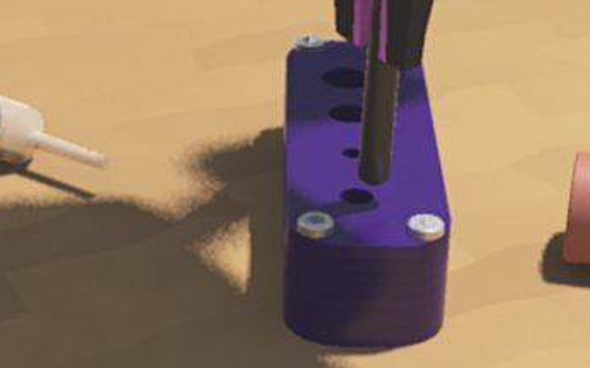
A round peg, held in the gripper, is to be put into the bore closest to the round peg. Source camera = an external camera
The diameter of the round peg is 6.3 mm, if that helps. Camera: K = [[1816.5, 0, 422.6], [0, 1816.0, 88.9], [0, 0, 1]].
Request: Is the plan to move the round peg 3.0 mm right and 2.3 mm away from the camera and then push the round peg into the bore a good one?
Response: Not yet. That move goes the wrong way. Shift the round peg 3.0 mm left and 2.3 mm away from the camera. Then slide it straight in.
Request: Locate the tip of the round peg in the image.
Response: [373, 180]
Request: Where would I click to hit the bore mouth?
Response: [356, 196]
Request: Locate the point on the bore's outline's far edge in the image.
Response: [357, 188]
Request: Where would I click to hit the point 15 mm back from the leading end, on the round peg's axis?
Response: [379, 110]
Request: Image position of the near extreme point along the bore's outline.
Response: [356, 204]
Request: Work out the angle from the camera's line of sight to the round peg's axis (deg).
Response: 63
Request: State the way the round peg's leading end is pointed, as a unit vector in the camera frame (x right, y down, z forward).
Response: [-0.09, 0.91, 0.41]
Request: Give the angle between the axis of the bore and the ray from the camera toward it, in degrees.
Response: 63
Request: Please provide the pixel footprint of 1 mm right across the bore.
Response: 5.1
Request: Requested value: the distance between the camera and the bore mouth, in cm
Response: 35.7 cm
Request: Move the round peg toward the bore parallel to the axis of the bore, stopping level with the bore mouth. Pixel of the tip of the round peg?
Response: [371, 202]
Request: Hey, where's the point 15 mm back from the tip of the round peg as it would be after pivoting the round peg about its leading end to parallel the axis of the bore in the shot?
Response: [377, 110]
